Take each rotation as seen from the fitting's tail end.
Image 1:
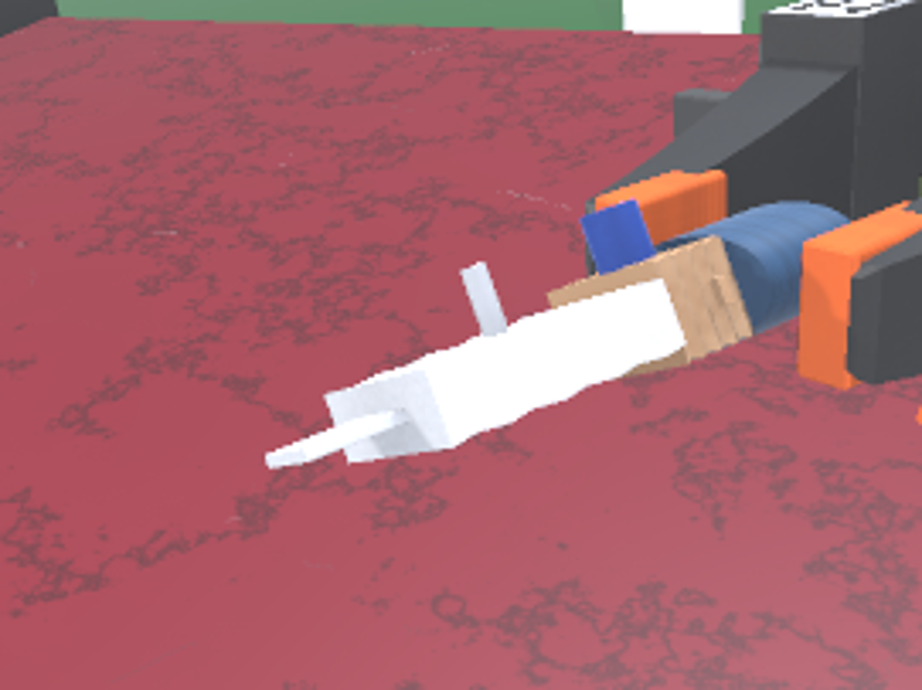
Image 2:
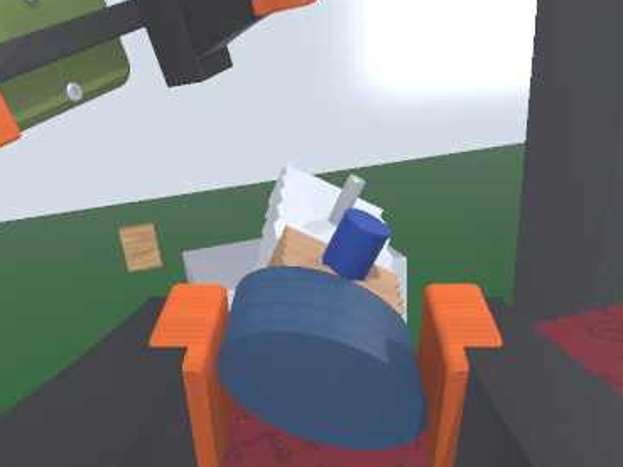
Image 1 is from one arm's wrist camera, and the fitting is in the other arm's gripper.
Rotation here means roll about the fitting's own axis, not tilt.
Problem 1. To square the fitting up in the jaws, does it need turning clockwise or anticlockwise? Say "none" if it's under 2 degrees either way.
Anticlockwise

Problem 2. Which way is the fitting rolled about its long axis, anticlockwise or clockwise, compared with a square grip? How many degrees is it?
Clockwise, 25 degrees
